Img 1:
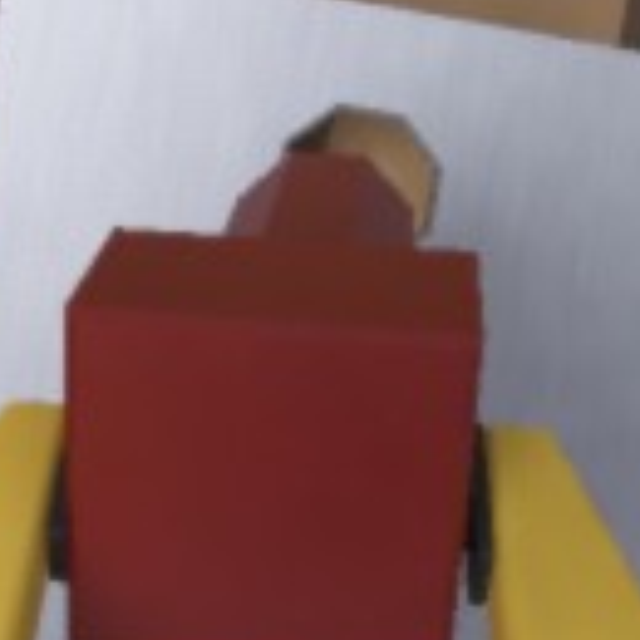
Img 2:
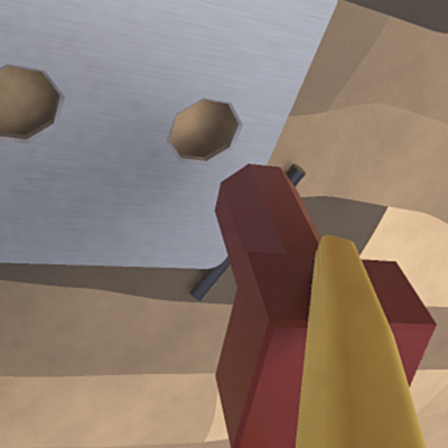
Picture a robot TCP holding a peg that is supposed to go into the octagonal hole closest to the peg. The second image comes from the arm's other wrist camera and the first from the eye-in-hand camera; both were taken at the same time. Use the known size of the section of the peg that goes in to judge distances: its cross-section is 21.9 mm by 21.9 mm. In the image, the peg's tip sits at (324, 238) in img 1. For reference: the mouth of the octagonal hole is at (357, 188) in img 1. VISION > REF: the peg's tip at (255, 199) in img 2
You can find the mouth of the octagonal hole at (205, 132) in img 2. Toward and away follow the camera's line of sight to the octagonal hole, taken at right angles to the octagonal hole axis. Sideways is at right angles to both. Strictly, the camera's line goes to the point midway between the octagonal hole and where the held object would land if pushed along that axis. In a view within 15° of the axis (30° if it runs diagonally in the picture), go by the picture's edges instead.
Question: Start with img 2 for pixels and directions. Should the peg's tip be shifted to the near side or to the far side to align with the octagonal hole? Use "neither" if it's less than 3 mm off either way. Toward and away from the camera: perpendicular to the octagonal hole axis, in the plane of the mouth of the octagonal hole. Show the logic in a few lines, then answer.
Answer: Tip at (255, 199), octagonal hole at (205, 132)
Gap along the axis ≈ 47.0 mm
Pushed straight in, it lands at (203, 115)
Its miss has a component of 16.0 px to the near side
Scale that way ≈ 2.47 px/mm
Offset = 16.0 / 2.47 = 6.5 mm
Answer: far side
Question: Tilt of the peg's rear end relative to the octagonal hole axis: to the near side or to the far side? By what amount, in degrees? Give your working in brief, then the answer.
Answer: If it were straight, the peg would be seen about 44° from end-on
It's seen about 33° from end-on
Its rear end leans 44 - 33 = 11° to the near side, so its tip points to the far side
Answer: 11 degrees to the near side
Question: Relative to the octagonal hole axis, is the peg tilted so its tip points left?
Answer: no
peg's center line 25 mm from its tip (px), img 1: (308, 309)
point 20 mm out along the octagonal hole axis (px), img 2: (225, 166)
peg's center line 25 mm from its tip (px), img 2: (276, 250)
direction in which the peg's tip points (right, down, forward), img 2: [-0.22, -0.51, 0.83]
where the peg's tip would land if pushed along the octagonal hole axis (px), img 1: (313, 200)
